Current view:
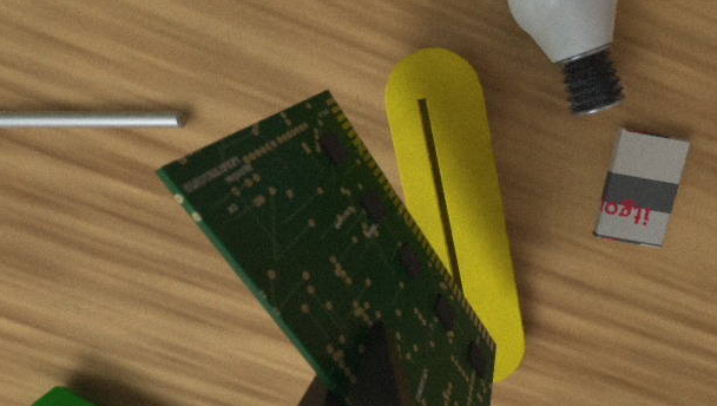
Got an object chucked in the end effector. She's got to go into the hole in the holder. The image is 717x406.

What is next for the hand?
Swing the object's tail end 10 degrees right and 12 degrees towards the camera, pivoting on its leading end. Roll it 20 degrees clockwise, as seen from its tail end. Move the object 8.2 mm right and 6.4 mm away from the camera. Then slide it straight in.
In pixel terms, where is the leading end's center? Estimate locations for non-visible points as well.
(416, 228)
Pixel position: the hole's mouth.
(448, 236)
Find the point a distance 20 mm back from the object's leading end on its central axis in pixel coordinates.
(391, 279)
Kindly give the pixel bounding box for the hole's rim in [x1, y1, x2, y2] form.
[418, 102, 475, 356]
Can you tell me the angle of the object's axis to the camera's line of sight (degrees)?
33
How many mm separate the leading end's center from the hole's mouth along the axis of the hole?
14.2 mm
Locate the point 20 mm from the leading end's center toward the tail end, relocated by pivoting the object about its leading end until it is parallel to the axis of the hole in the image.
(409, 261)
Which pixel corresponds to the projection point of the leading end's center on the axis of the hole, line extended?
(449, 256)
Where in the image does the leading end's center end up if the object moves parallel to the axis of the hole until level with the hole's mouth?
(420, 211)
